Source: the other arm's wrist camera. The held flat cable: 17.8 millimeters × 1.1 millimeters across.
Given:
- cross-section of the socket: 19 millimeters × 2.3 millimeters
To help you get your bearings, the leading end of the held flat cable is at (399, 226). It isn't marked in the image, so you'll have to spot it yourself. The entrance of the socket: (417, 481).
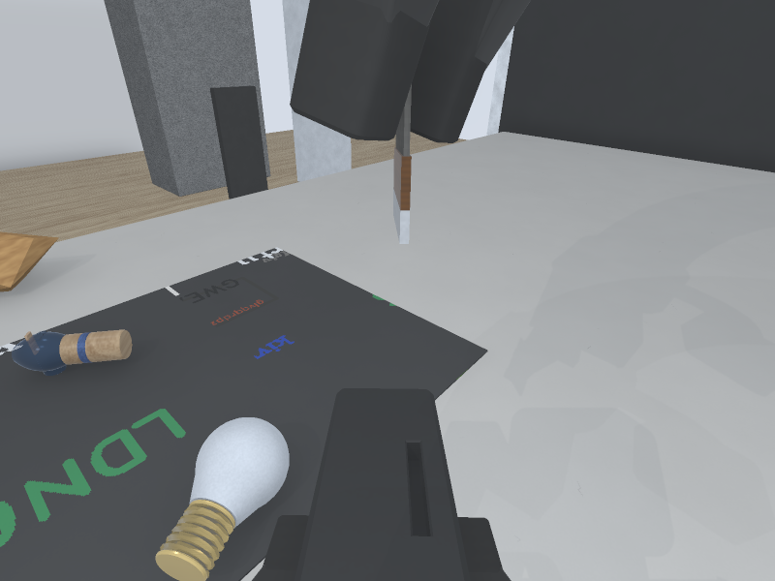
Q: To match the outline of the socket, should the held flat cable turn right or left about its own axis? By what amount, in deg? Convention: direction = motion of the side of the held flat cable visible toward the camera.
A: Left, 2 degrees
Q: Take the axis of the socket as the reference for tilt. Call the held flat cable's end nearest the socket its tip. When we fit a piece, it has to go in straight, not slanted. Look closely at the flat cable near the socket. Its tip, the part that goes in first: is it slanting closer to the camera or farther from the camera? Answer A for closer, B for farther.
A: B
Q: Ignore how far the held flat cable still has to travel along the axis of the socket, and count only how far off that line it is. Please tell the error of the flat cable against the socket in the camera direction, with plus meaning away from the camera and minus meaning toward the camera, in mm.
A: +5.7 mm
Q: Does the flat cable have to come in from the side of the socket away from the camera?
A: Yes
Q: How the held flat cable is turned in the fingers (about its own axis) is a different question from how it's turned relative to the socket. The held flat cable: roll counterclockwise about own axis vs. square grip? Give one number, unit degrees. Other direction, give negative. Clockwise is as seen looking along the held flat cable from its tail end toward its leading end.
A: +30
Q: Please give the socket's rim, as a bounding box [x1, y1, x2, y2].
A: [406, 440, 430, 534]
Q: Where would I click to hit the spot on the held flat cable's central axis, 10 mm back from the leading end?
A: (401, 151)
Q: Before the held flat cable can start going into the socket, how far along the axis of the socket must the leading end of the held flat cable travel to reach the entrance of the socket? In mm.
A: 37.6 mm
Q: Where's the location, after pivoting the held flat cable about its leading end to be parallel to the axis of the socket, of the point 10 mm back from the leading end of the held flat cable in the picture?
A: (401, 151)
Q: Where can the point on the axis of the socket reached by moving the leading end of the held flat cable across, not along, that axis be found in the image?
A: (427, 233)
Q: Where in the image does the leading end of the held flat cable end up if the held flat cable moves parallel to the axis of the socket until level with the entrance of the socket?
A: (394, 454)
